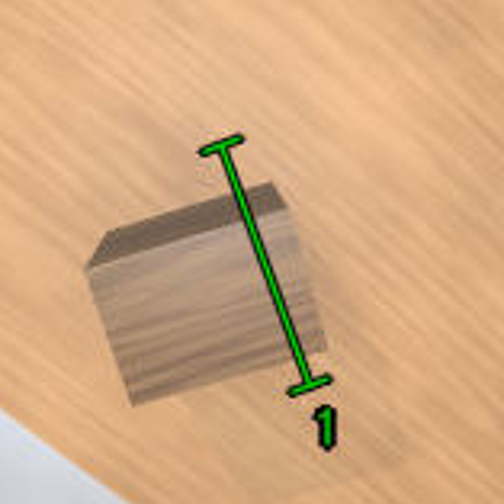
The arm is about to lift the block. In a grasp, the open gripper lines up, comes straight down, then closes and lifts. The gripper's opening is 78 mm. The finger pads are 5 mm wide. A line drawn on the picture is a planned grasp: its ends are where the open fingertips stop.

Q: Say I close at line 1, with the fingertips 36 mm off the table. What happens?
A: It's held firmly, and lifts cleanly.
